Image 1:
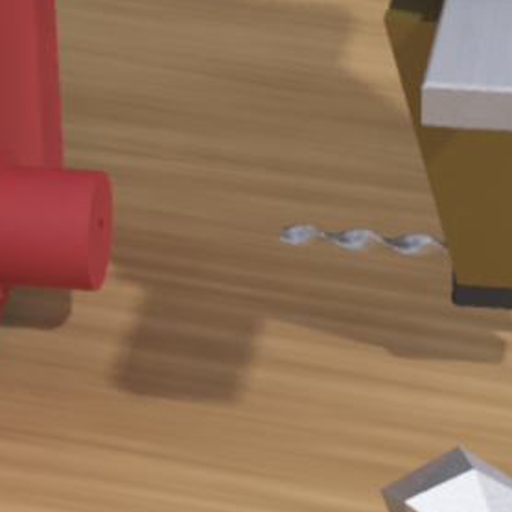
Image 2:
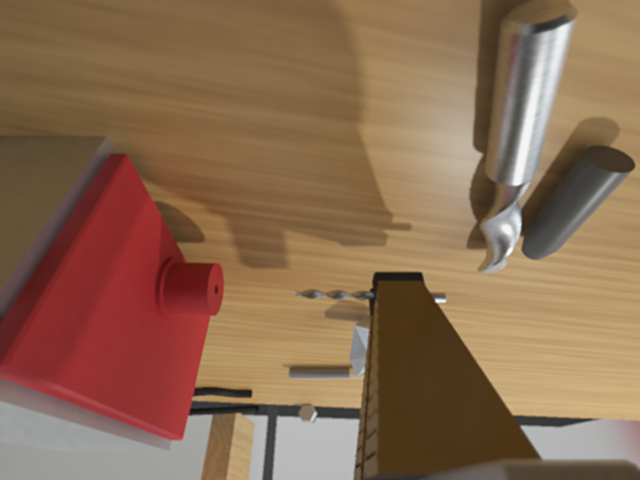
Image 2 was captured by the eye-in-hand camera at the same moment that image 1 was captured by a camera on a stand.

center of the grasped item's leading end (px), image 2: (295, 293)

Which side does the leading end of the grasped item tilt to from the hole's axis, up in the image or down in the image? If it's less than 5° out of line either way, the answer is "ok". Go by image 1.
ok

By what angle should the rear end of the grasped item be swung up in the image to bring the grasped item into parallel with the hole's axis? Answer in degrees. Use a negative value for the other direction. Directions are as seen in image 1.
1
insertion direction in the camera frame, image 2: [-1.00, -0.01, -0.01]
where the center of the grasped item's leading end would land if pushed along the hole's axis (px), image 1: (99, 222)
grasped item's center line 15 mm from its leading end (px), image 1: (386, 242)
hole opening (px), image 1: (100, 231)
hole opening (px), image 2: (216, 289)
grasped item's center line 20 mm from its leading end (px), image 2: (356, 295)
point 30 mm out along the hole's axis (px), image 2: (307, 289)
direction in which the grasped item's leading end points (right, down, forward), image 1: [-1.00, -0.08, 0.04]
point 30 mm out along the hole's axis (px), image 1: (309, 244)
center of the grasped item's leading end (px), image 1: (282, 234)
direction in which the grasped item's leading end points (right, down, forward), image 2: [-1.00, -0.03, -0.03]

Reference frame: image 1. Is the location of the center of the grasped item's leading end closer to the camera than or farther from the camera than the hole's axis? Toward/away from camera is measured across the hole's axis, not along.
closer
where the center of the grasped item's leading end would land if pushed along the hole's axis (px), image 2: (215, 293)
